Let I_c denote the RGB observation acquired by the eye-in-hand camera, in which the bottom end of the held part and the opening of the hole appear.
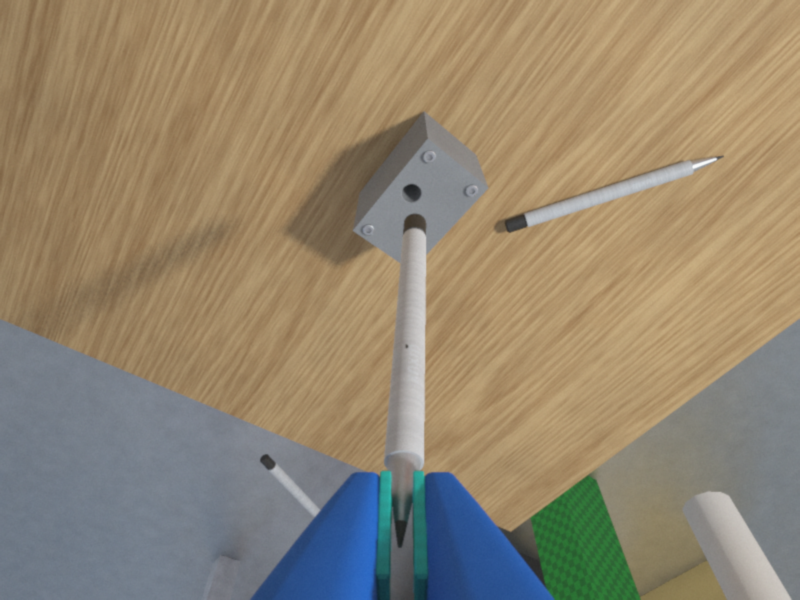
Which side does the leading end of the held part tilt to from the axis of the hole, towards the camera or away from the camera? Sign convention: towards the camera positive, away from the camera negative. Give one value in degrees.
3
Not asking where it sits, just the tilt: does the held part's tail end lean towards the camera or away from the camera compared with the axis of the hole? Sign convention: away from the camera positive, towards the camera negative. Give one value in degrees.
3
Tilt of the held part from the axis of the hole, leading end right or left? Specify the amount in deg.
right, 3°
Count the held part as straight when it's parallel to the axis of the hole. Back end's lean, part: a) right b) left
b
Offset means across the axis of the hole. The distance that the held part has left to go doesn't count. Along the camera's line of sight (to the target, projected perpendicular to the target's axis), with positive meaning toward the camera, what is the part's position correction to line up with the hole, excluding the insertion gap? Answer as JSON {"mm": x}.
{"mm": -11.8}
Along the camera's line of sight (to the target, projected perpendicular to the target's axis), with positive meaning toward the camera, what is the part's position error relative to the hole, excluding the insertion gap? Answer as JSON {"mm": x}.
{"mm": 11.8}
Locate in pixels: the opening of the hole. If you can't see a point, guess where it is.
(411,193)
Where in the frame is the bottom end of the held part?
(415,222)
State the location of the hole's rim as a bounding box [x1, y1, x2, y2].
[401, 184, 421, 202]
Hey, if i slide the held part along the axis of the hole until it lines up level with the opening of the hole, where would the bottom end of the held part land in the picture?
(412,168)
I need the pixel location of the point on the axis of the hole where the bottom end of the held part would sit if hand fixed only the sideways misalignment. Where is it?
(413,251)
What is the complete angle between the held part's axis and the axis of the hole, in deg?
4°
